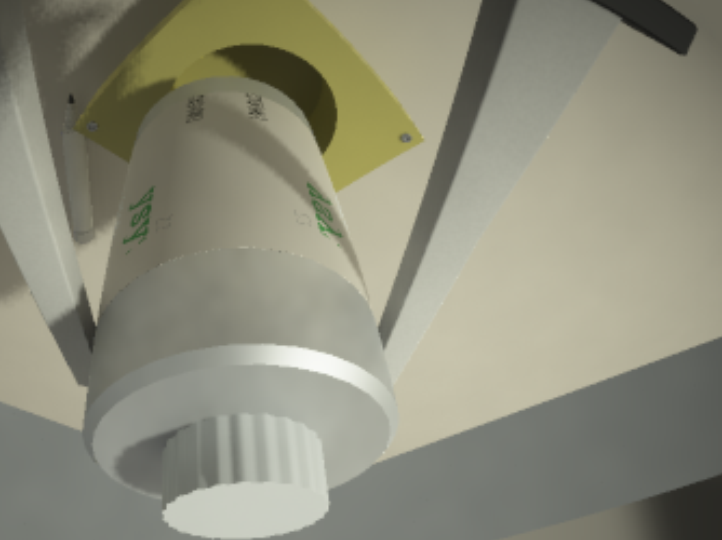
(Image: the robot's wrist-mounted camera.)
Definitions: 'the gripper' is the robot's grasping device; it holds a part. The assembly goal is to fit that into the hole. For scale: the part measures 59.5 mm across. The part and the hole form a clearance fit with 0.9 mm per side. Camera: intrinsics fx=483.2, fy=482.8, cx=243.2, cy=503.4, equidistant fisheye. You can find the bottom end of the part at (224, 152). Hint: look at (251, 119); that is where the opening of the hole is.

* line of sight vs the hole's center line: 23°
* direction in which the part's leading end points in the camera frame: [-0.05, -0.93, 0.35]
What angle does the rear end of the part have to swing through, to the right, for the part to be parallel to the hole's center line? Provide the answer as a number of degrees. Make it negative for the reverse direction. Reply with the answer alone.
-3
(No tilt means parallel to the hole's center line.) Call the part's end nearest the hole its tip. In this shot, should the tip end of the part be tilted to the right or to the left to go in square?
It should be tilted to the right.
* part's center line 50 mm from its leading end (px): (229, 235)
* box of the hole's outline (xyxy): [164, 44, 337, 185]
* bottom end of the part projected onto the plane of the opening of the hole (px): (225, 131)
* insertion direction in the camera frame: [-0.01, -0.93, 0.36]
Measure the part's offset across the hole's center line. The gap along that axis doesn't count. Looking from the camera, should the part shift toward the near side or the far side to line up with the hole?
Near side
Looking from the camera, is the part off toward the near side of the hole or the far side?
Far side
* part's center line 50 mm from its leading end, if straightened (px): (220, 235)
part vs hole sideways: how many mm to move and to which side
9.1 mm, right
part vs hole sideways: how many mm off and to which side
9.1 mm, left
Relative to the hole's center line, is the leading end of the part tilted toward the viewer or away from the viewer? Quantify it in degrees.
0°
